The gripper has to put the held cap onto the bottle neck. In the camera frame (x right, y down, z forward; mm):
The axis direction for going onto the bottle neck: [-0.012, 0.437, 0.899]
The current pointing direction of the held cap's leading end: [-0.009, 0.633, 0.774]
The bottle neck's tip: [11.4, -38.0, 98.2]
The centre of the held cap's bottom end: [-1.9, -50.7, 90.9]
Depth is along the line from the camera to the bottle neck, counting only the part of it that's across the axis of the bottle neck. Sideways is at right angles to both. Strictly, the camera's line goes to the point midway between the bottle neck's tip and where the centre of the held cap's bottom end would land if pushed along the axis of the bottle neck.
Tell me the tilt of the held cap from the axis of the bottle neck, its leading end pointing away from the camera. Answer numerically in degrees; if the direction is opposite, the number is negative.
-13
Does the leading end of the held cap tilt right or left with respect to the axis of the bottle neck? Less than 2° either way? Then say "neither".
neither
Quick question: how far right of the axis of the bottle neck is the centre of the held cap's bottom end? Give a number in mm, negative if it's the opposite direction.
-14.0
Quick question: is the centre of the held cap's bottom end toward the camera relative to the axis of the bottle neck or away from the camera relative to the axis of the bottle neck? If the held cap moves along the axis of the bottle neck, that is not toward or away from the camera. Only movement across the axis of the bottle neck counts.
Away
